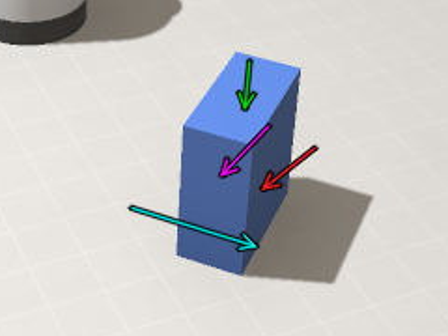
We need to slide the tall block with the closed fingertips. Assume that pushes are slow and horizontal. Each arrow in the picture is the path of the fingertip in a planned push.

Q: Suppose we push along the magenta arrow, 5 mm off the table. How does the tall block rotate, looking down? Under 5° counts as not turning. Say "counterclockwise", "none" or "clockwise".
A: counterclockwise
